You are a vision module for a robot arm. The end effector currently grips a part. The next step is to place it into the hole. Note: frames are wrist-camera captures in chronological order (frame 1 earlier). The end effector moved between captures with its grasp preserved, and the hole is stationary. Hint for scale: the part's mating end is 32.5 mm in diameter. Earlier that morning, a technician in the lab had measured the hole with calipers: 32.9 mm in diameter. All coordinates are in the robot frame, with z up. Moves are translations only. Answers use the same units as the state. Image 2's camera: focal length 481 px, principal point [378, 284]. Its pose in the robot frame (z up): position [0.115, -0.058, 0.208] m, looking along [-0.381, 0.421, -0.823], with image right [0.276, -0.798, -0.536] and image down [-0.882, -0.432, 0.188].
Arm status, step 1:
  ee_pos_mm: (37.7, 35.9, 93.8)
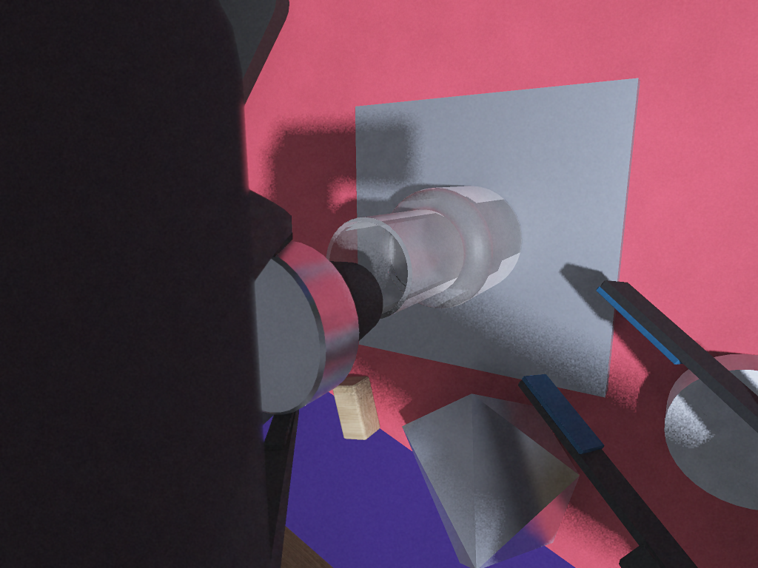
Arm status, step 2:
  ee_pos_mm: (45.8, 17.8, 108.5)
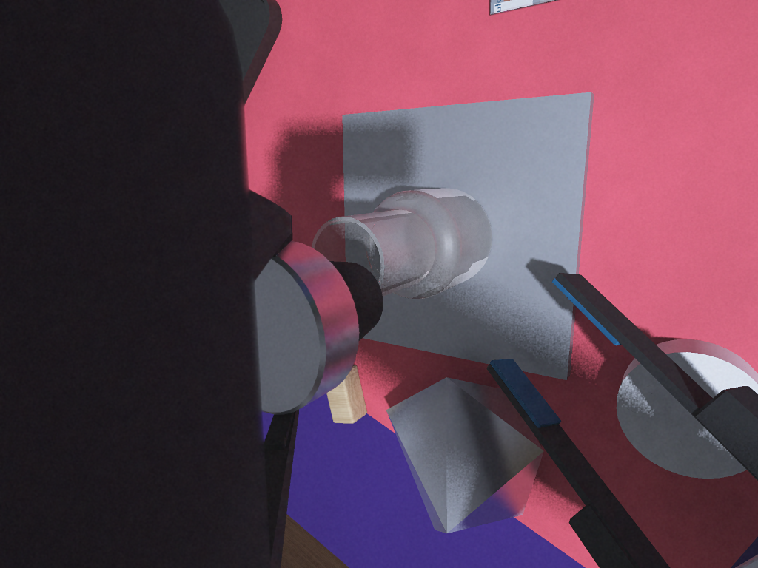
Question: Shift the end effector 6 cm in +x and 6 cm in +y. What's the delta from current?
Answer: (60.0, 60.0, 0.0)
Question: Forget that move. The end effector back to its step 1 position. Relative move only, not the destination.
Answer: (-8.1, 18.1, -14.7)
